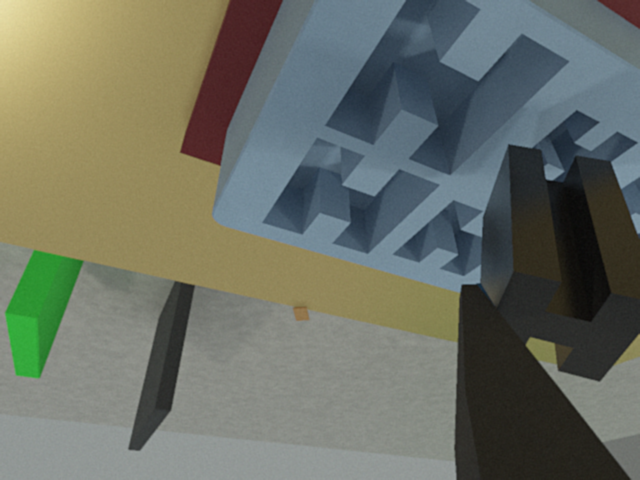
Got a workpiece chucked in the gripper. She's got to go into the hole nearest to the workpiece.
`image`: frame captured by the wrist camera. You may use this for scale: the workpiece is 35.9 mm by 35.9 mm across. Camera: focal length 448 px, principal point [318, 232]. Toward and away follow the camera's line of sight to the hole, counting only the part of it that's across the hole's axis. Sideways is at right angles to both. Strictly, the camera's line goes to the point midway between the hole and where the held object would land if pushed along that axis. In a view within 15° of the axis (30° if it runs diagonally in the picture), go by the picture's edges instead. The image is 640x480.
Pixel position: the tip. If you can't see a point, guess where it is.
[541, 191]
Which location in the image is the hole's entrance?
[569, 157]
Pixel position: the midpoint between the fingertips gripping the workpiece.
[543, 289]
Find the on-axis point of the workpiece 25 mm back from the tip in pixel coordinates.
[546, 230]
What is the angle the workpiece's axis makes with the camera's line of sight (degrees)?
34
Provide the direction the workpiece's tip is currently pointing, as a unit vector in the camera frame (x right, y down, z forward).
[0.29, -0.62, 0.73]
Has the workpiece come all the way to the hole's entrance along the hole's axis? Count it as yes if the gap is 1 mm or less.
no
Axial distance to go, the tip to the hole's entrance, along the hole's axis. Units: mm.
22 mm
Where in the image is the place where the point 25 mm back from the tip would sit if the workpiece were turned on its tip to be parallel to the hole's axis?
[561, 242]
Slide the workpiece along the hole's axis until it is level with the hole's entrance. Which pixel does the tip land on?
[526, 153]
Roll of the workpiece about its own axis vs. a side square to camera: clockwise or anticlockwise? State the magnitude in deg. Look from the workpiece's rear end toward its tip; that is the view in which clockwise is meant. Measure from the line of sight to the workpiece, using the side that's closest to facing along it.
24° clockwise
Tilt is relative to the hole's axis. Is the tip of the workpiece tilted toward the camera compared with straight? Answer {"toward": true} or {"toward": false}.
{"toward": false}
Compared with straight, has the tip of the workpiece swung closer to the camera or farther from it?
farther
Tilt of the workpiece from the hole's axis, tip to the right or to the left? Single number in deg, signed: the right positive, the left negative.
6
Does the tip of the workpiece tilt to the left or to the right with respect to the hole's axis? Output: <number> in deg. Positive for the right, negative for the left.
6
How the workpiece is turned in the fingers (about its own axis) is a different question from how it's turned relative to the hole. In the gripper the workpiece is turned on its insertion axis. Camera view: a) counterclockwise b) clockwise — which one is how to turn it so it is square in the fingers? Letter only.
a
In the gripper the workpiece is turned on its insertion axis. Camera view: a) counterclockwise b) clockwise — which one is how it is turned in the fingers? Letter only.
b
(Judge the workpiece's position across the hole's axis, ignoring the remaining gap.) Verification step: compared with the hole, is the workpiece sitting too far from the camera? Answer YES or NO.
NO
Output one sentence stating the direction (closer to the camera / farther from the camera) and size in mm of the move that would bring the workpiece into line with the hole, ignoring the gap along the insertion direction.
Move it 13 mm farther from the camera.
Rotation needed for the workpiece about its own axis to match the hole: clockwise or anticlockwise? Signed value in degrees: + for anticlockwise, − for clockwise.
-27
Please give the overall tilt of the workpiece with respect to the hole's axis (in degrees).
21
